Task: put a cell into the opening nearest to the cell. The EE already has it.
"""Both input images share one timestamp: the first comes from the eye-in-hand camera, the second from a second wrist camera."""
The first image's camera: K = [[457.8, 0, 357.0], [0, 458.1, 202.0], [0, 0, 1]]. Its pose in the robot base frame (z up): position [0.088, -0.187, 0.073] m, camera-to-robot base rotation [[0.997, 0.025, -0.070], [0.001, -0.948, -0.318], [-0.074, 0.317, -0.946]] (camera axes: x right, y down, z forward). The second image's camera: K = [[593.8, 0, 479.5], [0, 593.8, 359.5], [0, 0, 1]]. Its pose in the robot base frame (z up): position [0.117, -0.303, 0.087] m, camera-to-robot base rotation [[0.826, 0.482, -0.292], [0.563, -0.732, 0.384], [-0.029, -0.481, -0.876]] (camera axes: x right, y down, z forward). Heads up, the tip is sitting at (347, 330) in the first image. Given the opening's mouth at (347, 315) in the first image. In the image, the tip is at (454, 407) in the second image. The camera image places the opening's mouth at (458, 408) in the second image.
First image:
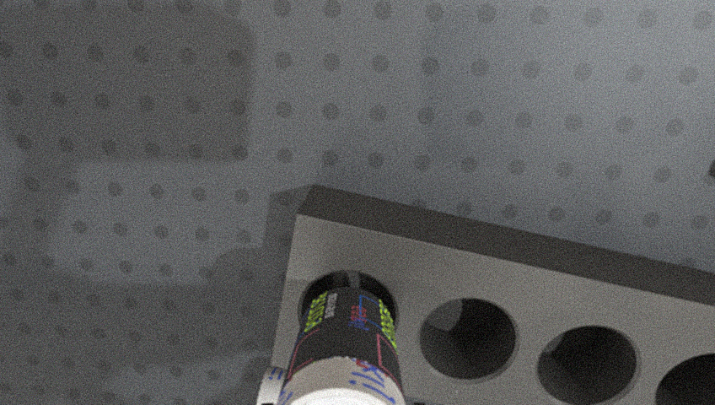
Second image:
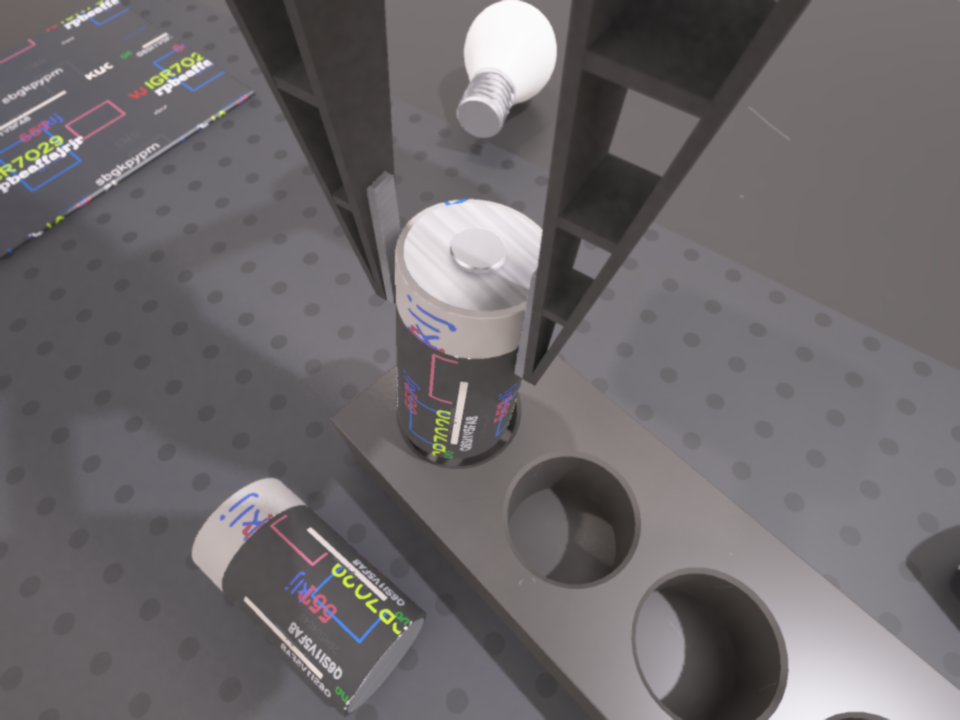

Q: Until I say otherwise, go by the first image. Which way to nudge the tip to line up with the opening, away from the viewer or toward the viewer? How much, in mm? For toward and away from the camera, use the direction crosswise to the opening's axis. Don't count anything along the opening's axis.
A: toward, 1.8 mm
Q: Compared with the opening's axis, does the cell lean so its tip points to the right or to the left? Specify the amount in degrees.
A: left, 2°
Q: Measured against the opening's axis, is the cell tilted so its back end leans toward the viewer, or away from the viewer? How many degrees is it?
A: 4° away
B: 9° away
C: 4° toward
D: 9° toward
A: D
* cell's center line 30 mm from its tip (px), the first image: (342, 392)
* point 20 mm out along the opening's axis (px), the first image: (340, 360)
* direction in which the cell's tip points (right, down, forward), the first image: [0.01, -0.17, 0.99]
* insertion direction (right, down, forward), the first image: [0.07, -0.32, 0.95]
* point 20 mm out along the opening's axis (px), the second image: (453, 369)
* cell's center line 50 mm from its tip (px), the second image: (477, 253)
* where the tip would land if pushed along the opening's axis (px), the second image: (455, 415)
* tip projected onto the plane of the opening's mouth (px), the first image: (348, 321)
